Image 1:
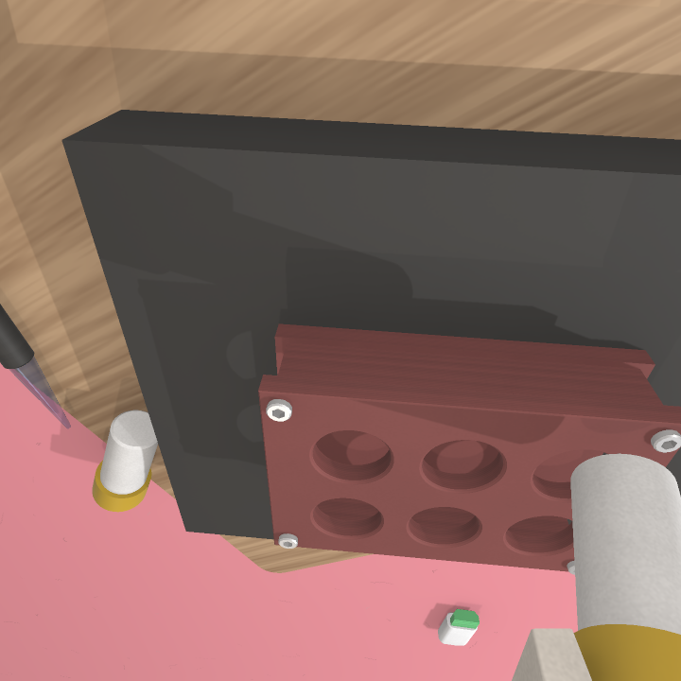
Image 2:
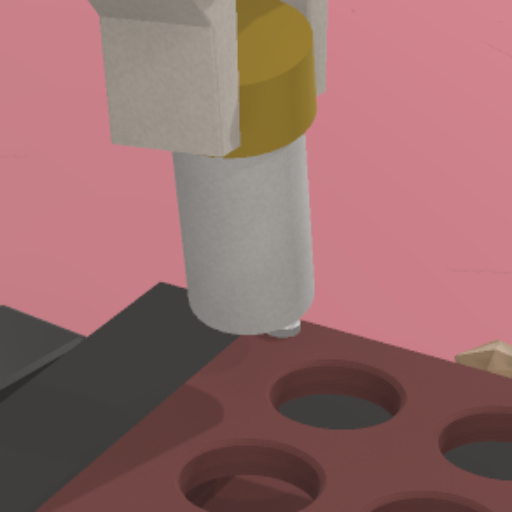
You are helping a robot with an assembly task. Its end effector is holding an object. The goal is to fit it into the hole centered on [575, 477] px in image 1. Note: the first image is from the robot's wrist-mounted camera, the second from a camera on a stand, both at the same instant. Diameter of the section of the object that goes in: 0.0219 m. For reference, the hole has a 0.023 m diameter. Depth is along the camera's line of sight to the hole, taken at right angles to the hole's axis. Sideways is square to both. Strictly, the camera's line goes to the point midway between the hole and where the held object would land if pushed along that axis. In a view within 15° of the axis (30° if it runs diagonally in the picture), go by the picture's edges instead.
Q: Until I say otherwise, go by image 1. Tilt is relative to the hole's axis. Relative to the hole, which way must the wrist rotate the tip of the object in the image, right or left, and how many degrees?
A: Left, 12.6 degrees
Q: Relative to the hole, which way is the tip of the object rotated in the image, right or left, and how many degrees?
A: Right, 12.6 degrees
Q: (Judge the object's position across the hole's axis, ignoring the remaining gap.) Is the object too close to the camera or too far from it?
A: Too close
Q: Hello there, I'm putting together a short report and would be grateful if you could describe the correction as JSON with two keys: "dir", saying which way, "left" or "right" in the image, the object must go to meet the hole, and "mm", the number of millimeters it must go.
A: {"dir": "left", "mm": 9.8}
